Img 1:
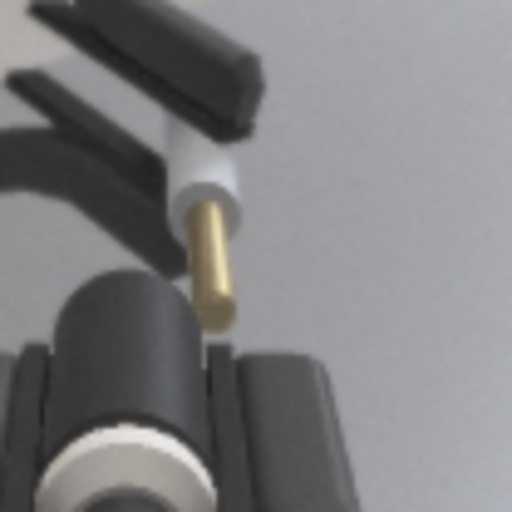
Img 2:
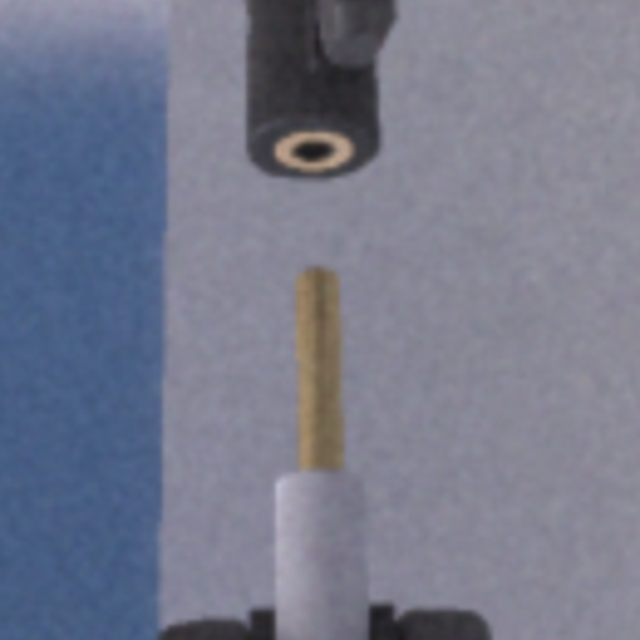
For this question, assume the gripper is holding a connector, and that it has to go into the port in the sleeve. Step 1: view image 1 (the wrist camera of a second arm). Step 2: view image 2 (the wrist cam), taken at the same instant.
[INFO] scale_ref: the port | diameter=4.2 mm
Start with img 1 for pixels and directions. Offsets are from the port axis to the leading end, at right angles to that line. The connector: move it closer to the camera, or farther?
Closer
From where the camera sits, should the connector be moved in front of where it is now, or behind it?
in front
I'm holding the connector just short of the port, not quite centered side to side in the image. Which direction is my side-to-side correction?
Leftward.
